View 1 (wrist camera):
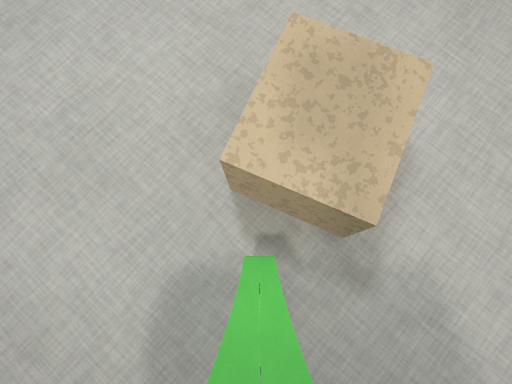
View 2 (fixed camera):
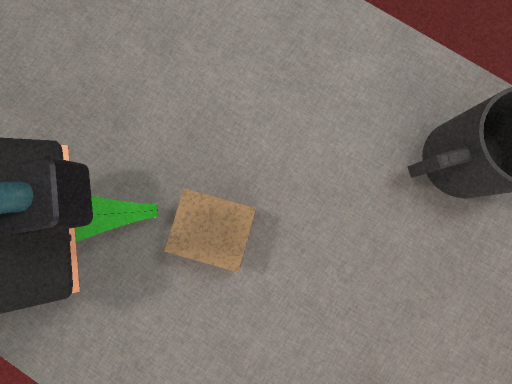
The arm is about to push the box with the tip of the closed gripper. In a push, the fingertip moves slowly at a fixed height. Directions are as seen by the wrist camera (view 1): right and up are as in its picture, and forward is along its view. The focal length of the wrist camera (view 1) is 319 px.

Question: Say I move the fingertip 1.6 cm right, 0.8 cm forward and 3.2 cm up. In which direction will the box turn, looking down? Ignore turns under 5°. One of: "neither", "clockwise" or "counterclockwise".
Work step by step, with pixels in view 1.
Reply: The push goes from (259, 262) to (296, 183).
In view 1, it goes mostly up.
The center of mass is at (319, 134). Projected to the push's height, it's at (318, 138).
The push's line passes through the center of mass.
Pushing up, through the center of mass, slides it with almost no turn.
Answer: neither

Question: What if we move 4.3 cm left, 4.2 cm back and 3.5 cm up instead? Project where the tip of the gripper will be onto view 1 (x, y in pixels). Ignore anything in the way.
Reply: (105, 168)
